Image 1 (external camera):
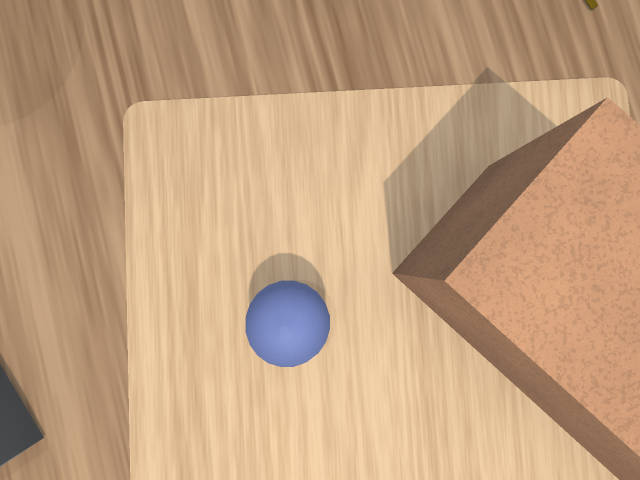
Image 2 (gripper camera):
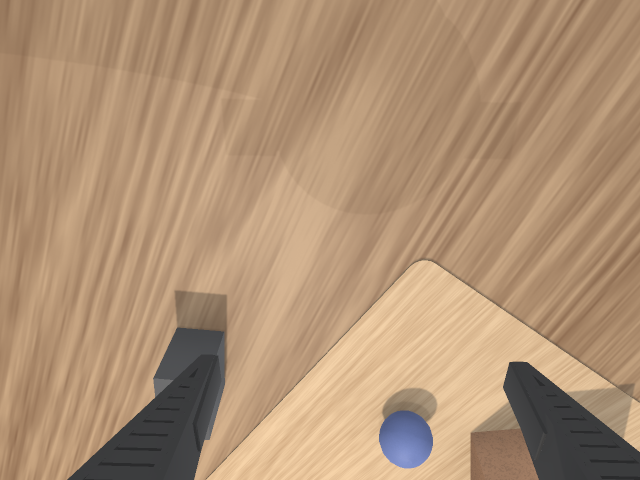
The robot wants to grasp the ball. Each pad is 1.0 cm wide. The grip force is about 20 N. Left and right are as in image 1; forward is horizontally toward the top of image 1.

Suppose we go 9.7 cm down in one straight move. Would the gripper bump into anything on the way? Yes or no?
No
